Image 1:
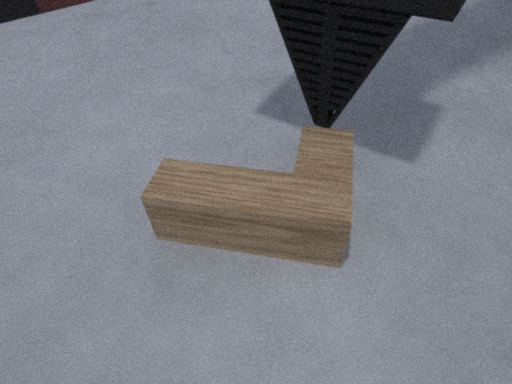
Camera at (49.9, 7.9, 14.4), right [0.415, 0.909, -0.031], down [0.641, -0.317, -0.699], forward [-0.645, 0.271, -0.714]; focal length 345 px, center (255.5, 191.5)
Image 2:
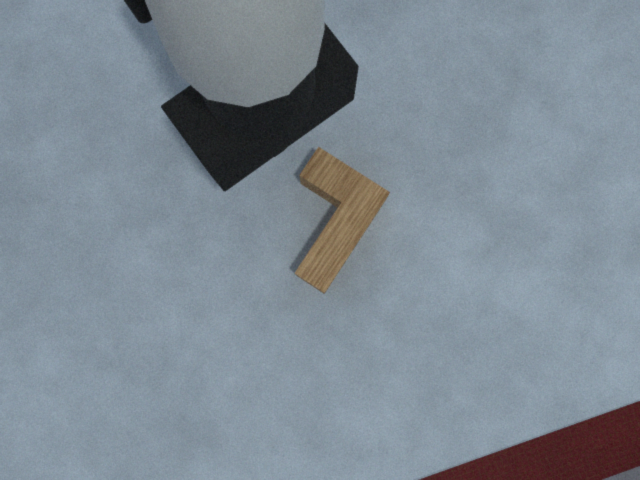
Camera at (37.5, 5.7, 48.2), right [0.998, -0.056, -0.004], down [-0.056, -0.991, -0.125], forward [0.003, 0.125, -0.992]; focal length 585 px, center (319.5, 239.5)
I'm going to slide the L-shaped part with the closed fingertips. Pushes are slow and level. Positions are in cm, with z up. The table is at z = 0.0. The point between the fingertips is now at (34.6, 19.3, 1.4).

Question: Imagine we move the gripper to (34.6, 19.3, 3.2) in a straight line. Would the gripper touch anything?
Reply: No.
